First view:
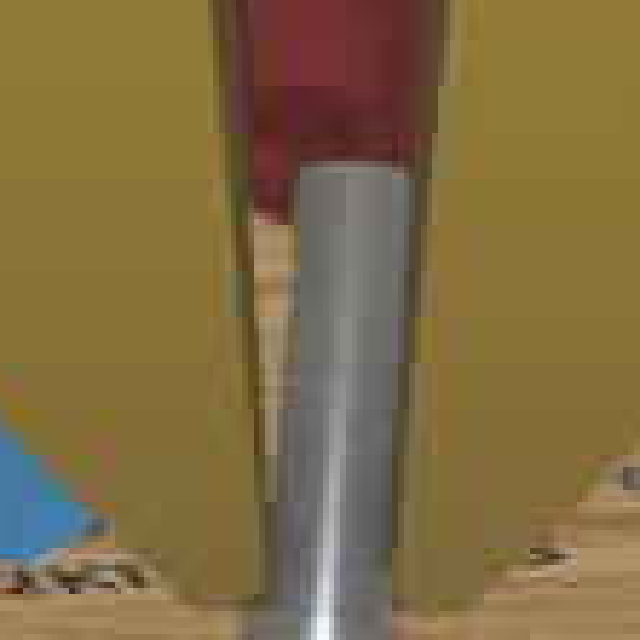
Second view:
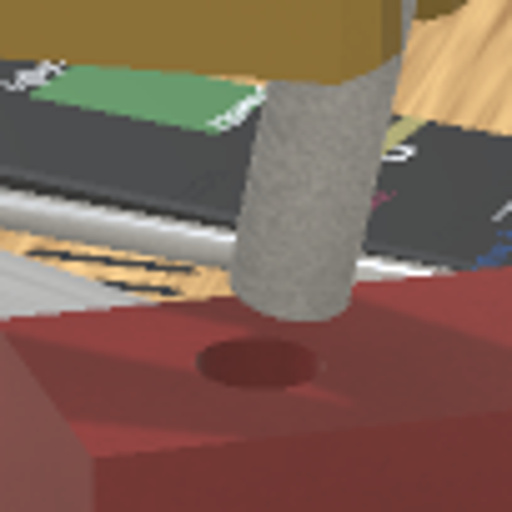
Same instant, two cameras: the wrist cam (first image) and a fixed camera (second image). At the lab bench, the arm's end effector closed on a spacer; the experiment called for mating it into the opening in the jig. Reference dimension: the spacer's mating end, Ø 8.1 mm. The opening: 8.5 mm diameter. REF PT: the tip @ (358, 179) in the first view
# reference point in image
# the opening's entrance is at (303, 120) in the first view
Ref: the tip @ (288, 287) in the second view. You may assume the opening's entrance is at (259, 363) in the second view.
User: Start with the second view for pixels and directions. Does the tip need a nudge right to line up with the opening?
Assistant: no
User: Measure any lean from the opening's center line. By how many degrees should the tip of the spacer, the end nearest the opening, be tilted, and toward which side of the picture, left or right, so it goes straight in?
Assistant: 9° to the right
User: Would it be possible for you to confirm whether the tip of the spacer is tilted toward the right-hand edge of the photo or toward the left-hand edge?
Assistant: It is tilted toward the left-hand edge.
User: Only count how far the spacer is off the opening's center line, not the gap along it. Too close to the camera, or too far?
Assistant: Too far.
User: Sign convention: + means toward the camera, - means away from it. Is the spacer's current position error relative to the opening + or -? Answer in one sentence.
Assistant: The error is -.
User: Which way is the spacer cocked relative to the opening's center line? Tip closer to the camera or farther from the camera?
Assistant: farther
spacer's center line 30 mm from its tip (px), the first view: (322, 627)
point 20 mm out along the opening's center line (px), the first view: (302, 401)
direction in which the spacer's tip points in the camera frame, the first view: [0.08, -1.00, -0.03]
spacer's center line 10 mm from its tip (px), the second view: (316, 158)
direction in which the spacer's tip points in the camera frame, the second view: [-0.23, 0.80, 0.55]
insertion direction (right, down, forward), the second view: [-0.07, 0.90, 0.43]
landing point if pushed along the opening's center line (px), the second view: (287, 344)
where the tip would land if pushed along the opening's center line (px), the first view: (358, 122)
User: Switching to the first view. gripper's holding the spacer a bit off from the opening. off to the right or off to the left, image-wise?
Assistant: to the right
